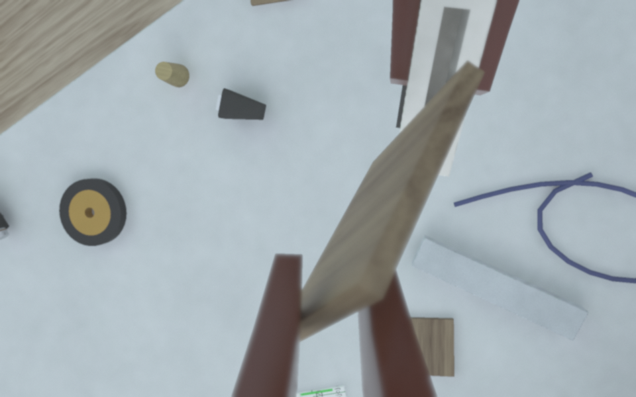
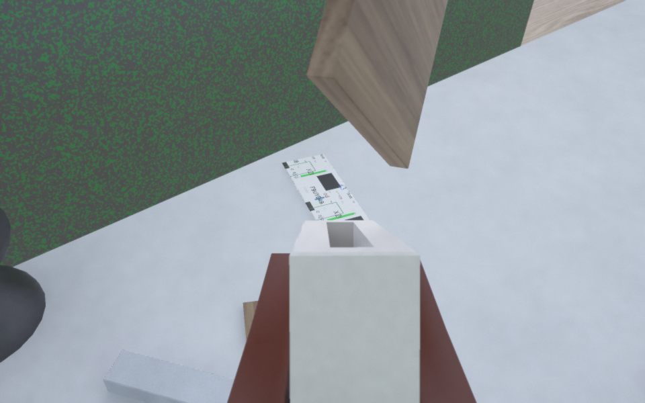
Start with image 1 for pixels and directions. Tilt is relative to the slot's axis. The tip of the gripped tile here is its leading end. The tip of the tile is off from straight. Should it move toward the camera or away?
away
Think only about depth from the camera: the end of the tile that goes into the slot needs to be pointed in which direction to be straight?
Away from the camera
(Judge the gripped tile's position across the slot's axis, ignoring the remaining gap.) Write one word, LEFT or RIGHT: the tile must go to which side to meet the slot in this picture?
RIGHT
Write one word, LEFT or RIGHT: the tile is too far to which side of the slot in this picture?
LEFT
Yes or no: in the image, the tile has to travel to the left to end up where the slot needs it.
No
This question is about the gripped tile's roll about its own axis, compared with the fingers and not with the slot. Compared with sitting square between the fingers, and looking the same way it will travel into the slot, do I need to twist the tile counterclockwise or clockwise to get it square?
counterclockwise
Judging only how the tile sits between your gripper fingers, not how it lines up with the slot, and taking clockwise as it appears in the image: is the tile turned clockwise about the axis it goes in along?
Yes
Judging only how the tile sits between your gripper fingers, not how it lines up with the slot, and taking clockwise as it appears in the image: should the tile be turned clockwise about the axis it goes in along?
No
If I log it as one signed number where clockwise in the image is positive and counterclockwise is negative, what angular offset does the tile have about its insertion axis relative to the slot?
24°
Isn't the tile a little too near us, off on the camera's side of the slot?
Yes
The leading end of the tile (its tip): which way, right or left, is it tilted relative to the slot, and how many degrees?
Right, 15°
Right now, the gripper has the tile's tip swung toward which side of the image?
Right
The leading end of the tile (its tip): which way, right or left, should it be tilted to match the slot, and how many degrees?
Left, 15°
